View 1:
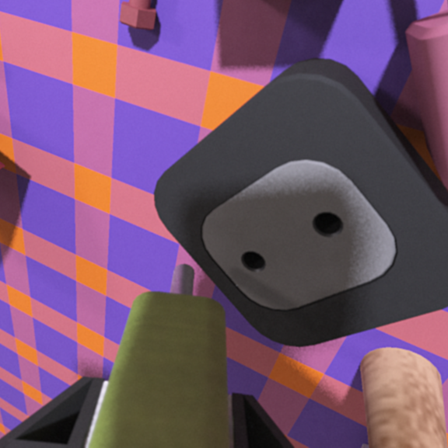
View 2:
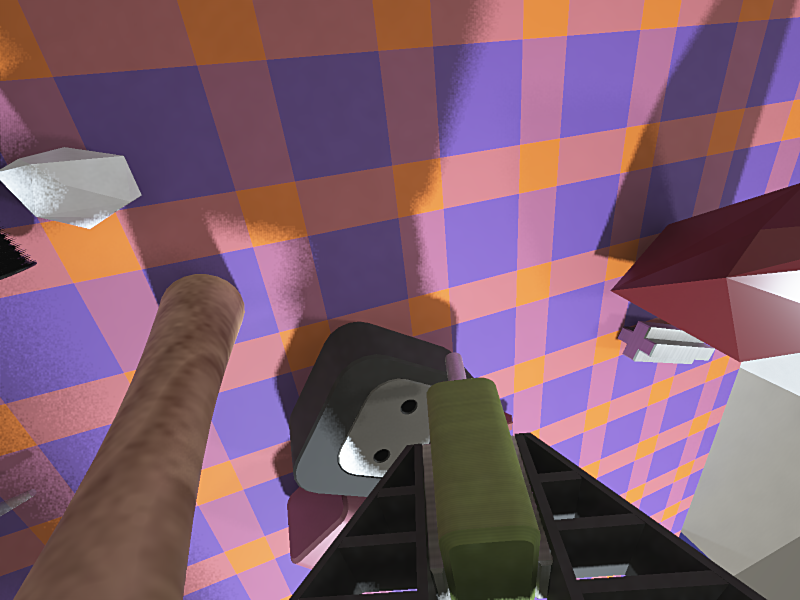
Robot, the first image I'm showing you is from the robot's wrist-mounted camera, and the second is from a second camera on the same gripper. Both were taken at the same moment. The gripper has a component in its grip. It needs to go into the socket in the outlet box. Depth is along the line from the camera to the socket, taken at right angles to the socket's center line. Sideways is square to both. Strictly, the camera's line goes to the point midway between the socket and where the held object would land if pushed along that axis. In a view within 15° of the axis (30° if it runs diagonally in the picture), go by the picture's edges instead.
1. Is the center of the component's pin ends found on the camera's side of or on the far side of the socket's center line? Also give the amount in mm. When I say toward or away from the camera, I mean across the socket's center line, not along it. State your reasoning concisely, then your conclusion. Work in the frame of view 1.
View 1: tip at (179, 305), socket at (287, 244)
View 2: tip at (456, 383), socket at (395, 431)
Let g be the gap along the axis, d the offset away from view 1's camera, and s the offset to the right in view 1
s ≈ -14.7 mm
In view 1 it looks 20.3 mm out along the axis: 0.61 g + 0.78 d + 0.13 s = 20.3
In view 2 it looks -4.0 mm out along the axis: 0.73 g - 0.66 d - 0.21 s = -4.0
Solving: g = 9.4 mm, d = 21.1 mm
Answer: Far side, 21.1 mm
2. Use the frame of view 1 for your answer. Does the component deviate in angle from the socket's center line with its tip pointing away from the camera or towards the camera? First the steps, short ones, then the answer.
If it were straight, the component would be seen about 53° from end-on
It's seen about 44° from end-on
Its back end leans 53 - 44 = 9° towards the camera, so its tip points away from the camera
Answer: Away
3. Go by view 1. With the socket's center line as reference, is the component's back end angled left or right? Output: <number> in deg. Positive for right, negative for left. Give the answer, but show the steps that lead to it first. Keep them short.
Tip at (179, 305)
20 mm back along its center line: (167, 396)
If it were straight, that would be at (127, 391)
The difference has a component of 38.7 px right
At about 6.03 px/mm, that's 38.7 / 6.03 = 6.4 mm
Its back end leans asin(6.4 / 20) = 19° that way, so its tip points left
Answer: 19
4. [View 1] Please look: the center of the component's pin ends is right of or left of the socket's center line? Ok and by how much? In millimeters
Left, 14.7 mm
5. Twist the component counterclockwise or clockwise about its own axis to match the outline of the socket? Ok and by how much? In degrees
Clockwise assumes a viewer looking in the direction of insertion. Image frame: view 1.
Clockwise, 39°
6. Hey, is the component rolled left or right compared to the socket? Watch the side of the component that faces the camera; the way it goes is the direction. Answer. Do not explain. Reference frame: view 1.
Left
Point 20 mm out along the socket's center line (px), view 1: (264, 320)
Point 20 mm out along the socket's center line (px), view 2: (419, 485)
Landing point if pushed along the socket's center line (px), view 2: (441, 364)
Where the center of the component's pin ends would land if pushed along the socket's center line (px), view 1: (197, 277)
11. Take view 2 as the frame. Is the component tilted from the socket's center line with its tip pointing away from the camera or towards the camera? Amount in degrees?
Towards, 1°
